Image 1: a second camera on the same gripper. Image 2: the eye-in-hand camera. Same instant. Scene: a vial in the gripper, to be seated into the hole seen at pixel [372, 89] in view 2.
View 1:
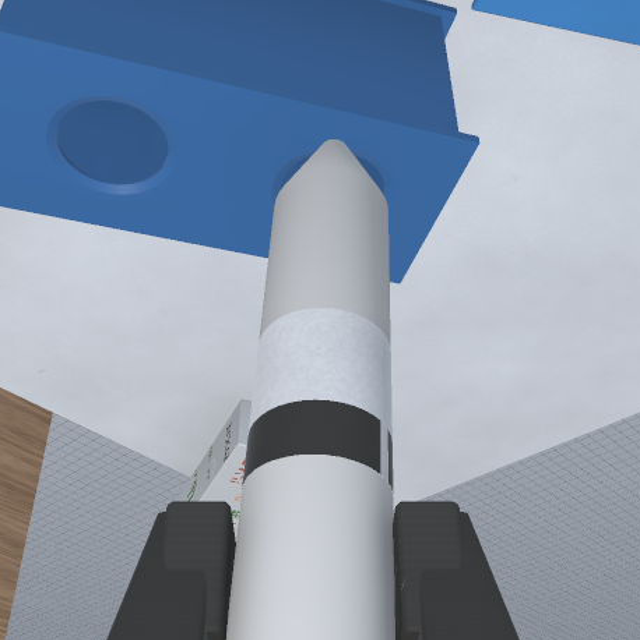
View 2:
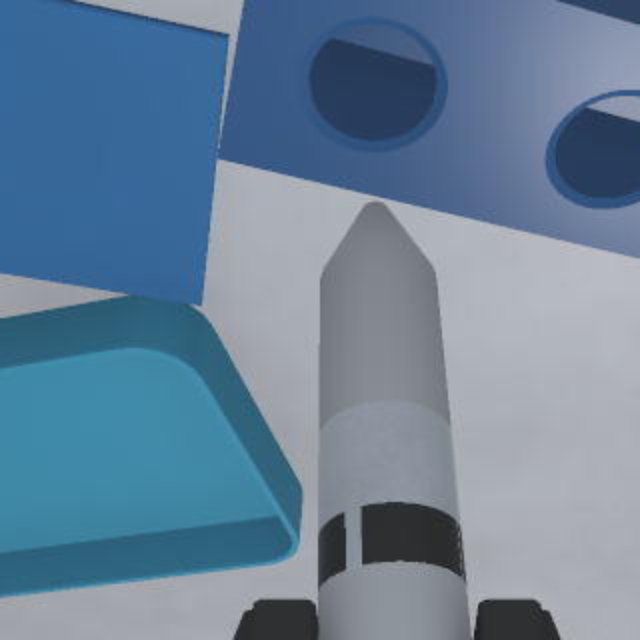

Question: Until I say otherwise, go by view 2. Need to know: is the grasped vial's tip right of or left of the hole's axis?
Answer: Right

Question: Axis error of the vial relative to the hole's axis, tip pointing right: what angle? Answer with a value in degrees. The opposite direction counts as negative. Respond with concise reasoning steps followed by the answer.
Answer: Tip at (375, 211)
50 mm back along its center line: (384, 417)
If it were straight, that would be at (370, 405)
The difference has a component of 14.5 px right
At about 6.06 px/mm, that's 14.5 / 6.06 = 2.4 mm
Its back end leans asin(2.4 / 50) = 3° that way, so its tip points left
So: -3

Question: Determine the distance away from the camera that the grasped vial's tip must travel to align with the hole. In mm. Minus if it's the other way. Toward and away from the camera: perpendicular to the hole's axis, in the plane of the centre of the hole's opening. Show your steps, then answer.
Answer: View 2: tip at (375, 211), hole at (372, 89)
View 1: tip at (334, 149), hole at (332, 194)
Let g be the gap along the axis, d the offset away from view 2's camera, and s the offset to the right in view 2
s ≈ 1.1 mm
In view 2 it looks 23.1 mm out along the axis: 0.52 g + 0.85 d = 23.1
In view 1 it looks -9.2 mm out along the axis: 0.7 g - 0.72 d - 0.05 s = -9.2
Solving: g = 9.1 mm, d = 21.6 mm
So: -21.6

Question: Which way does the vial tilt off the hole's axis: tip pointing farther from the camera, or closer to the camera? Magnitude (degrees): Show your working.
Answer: Tip at (375, 211)
50 mm back along its center line: (384, 417)
If it were straight, that would be at (370, 405)
The difference has a component of 12.7 px farther from the camera
At about 3.83 px/mm, that's 12.7 / 3.83 = 3.3 mm
Its back end leans asin(3.3 / 50) = 4° that way, so its tip points closer to the camera
So: Closer, 4°
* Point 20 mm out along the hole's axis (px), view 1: (333, 259)
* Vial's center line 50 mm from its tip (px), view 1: (325, 333)
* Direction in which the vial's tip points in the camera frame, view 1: [0.05, -0.72, 0.69]
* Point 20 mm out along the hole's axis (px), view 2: (370, 152)
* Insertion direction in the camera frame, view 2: [0.00, -0.76, 0.64]
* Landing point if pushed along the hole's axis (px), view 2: (375, 183)
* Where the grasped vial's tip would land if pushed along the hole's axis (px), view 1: (333, 121)
